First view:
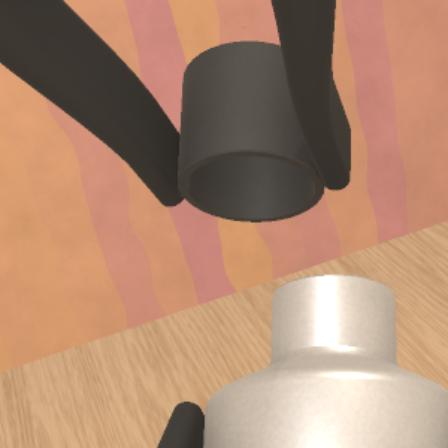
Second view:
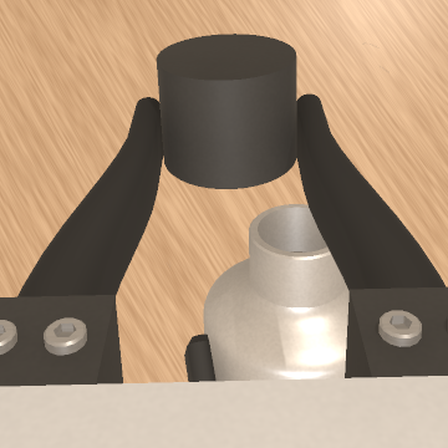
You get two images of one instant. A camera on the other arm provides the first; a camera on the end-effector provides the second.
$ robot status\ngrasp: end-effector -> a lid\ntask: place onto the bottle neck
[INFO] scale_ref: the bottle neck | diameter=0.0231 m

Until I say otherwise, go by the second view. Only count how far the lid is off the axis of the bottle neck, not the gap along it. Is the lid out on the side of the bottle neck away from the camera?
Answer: No
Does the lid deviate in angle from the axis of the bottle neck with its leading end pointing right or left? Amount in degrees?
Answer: Right, 1°
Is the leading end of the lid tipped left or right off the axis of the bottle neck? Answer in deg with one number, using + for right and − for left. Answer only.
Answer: +1
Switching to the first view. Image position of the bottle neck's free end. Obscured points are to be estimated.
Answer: [333, 297]
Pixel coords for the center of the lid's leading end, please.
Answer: [251, 189]
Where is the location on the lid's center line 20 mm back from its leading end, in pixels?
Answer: [253, 100]
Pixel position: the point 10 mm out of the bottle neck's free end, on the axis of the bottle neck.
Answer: [333, 248]
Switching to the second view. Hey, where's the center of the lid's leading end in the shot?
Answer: [230, 157]
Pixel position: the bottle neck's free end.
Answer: [298, 228]
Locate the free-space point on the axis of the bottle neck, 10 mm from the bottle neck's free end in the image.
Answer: [298, 191]
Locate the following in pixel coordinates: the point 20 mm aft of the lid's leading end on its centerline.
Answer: [226, 69]
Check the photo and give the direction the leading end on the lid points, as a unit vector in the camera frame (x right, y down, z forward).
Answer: [0.03, 0.93, 0.37]
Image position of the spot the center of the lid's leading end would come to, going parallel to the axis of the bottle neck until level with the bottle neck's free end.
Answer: [232, 242]
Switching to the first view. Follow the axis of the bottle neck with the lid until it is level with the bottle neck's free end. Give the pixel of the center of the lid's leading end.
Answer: [248, 294]
